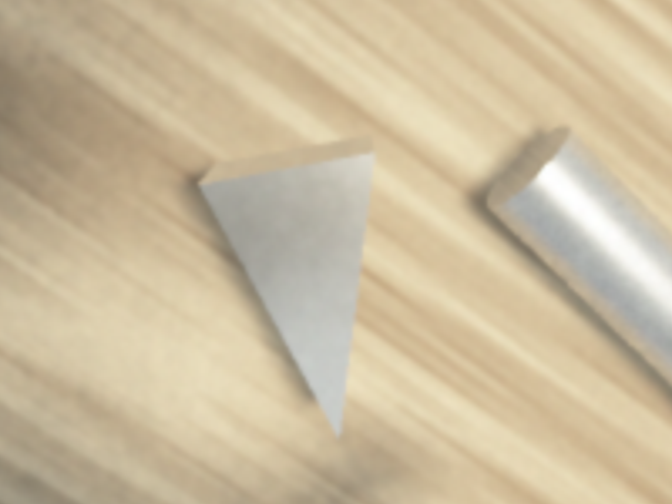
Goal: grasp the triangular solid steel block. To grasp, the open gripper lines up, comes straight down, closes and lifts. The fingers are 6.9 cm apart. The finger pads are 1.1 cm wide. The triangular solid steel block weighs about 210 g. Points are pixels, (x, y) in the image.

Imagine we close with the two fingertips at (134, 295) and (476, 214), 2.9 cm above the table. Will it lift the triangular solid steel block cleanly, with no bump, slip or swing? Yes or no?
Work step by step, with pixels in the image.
Way in: clear.
Between the pads: nothing. They close 0.3 cm short of it.
Answer: No
